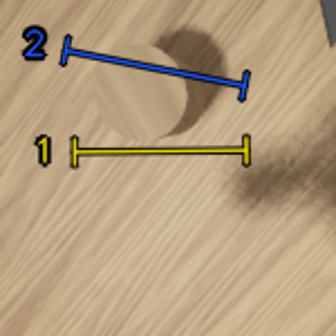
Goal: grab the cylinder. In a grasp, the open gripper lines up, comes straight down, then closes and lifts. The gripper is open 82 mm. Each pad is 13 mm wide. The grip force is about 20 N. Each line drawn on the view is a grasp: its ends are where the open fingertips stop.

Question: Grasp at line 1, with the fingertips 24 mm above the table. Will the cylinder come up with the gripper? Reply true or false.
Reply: false
